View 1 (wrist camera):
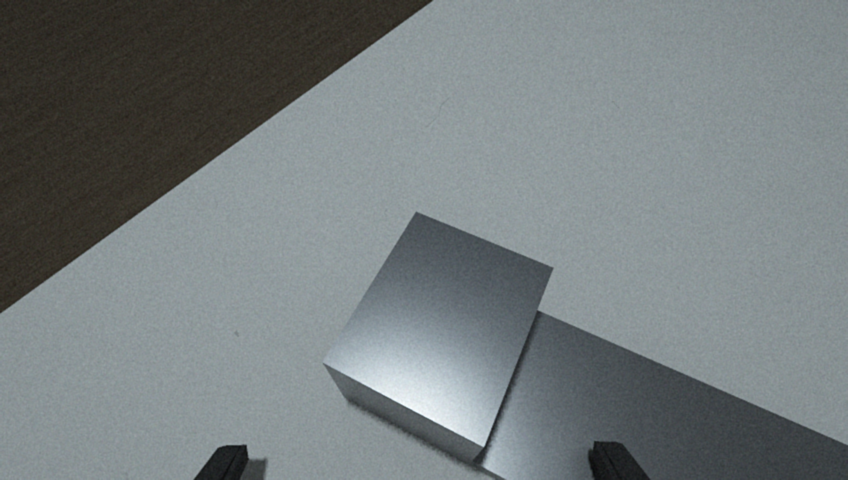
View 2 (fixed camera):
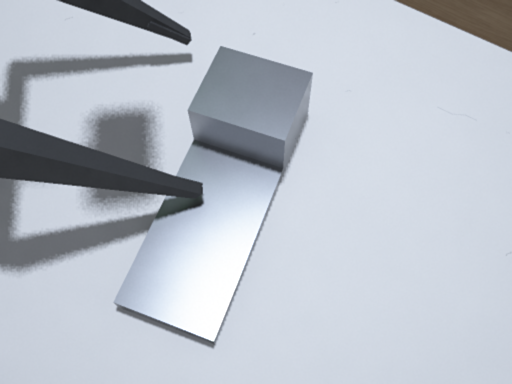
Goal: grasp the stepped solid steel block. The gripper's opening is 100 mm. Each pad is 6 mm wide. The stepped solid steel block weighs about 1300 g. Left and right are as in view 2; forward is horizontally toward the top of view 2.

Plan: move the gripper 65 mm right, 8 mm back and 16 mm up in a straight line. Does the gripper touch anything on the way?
No.
